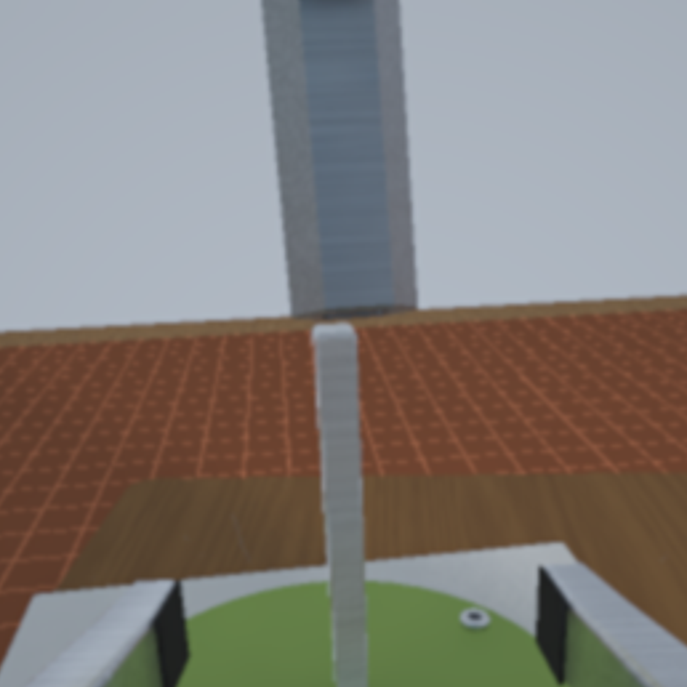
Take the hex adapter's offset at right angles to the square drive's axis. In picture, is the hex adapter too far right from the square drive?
Yes
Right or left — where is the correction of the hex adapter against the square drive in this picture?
Left
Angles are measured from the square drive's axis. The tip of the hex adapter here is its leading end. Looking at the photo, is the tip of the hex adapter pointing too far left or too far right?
It's pointing too far right.
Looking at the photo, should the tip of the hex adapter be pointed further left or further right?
It should be pointed further left.
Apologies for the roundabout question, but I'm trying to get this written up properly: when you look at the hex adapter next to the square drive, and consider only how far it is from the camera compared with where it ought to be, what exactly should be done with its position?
Move it farther from the camera
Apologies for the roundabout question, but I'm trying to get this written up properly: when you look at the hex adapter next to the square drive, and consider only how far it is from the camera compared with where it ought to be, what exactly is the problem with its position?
It's too close to the camera
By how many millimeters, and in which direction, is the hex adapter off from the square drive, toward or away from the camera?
37.7 mm toward the camera
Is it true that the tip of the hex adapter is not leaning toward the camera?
No
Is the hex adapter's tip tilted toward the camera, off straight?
Yes.
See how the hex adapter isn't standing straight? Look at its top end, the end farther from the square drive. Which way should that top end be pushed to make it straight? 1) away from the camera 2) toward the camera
2
